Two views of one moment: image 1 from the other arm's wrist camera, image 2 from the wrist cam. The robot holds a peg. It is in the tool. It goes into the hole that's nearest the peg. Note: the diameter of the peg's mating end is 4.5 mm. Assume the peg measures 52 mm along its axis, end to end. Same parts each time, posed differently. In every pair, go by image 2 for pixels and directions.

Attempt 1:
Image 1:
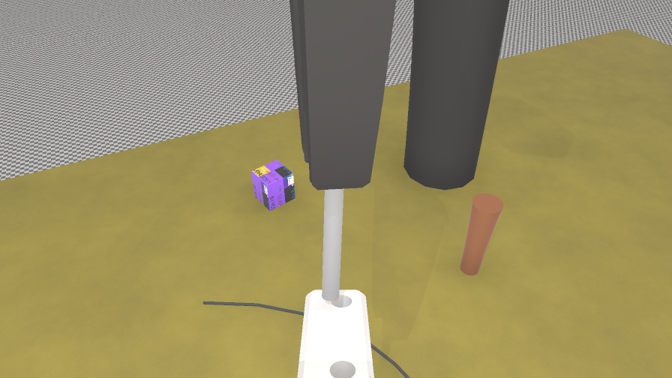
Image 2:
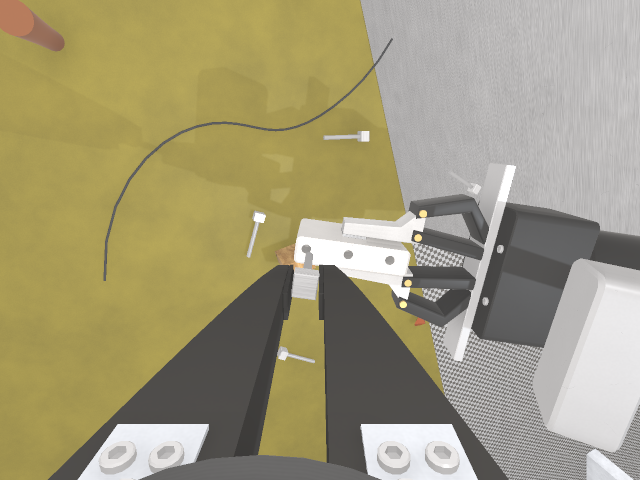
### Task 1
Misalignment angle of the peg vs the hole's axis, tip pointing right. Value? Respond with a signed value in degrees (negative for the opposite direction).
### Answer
1
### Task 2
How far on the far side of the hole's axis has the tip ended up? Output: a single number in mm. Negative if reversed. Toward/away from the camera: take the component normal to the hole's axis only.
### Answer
3
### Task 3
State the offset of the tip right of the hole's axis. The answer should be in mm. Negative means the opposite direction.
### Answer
2
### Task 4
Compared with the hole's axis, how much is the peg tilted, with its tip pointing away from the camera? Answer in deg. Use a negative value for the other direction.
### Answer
2

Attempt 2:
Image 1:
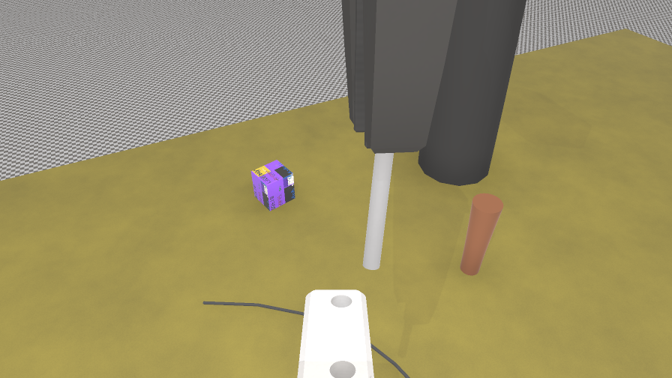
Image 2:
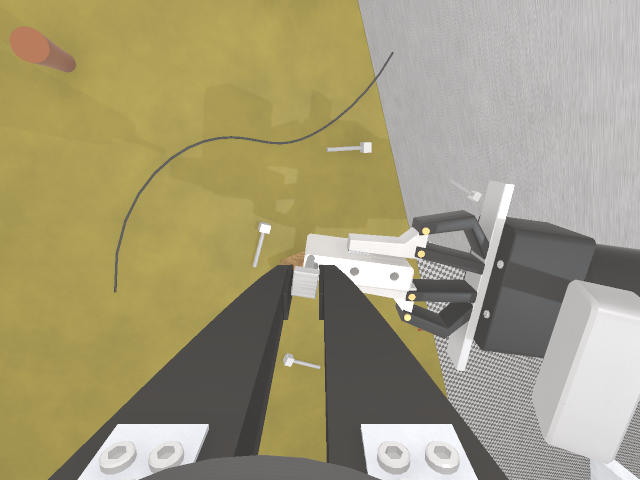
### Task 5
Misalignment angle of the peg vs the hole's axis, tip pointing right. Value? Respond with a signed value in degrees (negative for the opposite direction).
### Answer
2
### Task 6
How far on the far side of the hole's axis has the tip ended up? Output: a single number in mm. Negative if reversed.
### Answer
-8
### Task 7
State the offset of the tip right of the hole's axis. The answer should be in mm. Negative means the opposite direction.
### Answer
-2
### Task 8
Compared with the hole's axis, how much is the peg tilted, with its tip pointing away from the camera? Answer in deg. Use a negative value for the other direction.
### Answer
5

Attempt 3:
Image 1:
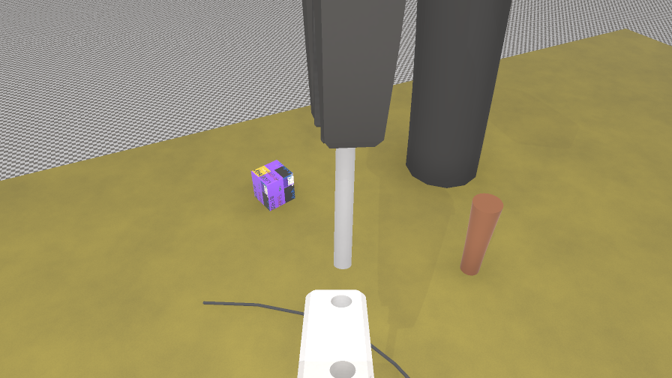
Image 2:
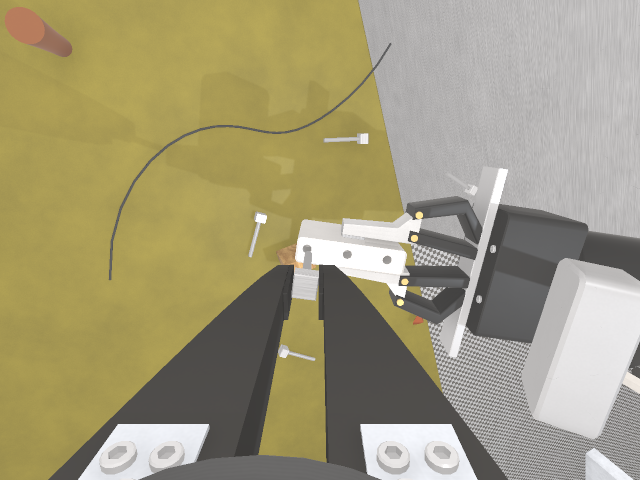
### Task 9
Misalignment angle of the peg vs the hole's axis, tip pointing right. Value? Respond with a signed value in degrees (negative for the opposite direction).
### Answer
0
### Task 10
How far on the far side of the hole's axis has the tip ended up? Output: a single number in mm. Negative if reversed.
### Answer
0
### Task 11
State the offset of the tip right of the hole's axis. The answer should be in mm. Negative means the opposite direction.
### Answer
1
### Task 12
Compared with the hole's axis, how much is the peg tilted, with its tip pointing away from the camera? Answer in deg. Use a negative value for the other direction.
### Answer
1

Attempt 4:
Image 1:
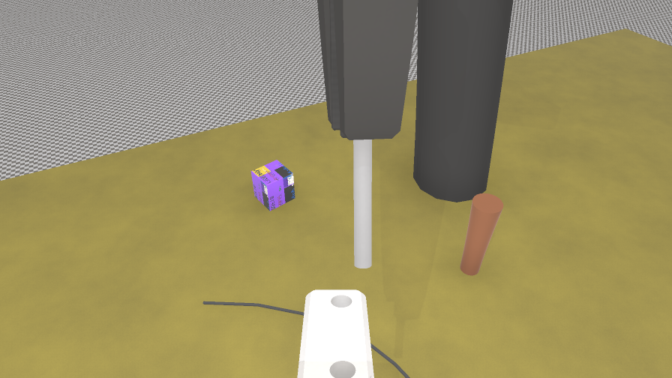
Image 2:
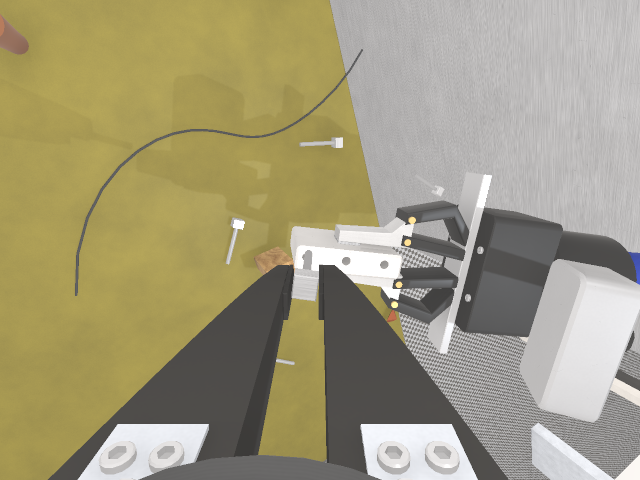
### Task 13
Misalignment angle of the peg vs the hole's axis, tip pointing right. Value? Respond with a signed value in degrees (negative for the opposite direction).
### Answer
7
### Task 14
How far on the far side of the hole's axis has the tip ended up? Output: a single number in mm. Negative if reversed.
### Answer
-5
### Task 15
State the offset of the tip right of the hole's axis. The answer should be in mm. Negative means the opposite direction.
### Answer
2
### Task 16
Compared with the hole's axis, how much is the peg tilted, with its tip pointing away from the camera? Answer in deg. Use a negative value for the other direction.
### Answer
2

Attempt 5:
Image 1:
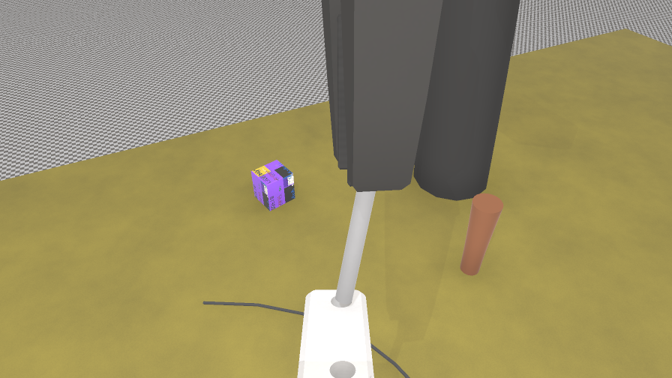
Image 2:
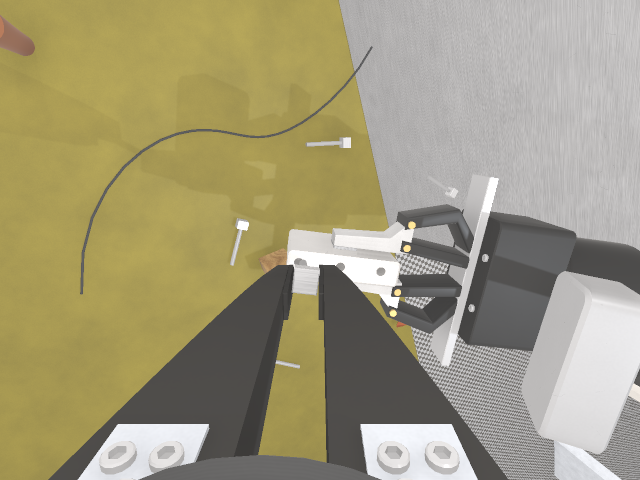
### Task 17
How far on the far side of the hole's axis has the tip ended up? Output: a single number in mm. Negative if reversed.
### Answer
0
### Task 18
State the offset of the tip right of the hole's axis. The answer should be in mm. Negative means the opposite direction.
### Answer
2
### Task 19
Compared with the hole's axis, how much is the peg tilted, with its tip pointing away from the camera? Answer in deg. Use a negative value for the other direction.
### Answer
10

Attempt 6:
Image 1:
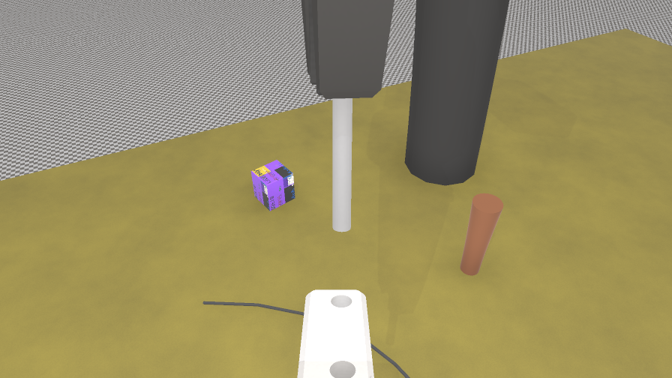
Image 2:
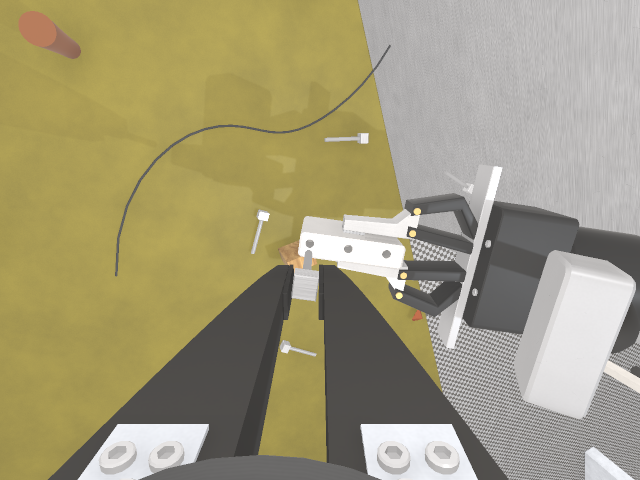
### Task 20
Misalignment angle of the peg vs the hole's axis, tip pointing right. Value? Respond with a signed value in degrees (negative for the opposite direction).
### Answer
0
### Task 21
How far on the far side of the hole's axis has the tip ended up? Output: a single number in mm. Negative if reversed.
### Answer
0
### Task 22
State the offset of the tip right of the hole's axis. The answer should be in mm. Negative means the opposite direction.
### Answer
0
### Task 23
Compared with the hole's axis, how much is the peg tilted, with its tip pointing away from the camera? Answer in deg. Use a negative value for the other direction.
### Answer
0
